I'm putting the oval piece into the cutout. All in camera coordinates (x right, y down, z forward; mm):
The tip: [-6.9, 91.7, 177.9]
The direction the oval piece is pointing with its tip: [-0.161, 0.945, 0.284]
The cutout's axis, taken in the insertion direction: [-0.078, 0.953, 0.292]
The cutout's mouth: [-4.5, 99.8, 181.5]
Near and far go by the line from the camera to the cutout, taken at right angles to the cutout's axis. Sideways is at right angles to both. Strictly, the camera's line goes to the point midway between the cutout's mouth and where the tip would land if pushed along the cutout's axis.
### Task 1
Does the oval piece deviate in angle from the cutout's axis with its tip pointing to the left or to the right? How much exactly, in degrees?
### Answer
Left, 5°

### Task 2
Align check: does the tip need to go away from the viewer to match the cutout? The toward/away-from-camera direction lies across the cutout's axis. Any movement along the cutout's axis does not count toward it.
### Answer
Yes

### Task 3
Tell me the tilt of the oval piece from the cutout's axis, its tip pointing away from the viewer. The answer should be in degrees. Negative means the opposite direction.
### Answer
0

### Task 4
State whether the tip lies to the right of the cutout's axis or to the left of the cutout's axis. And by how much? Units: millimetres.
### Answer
Left, 2.9 mm
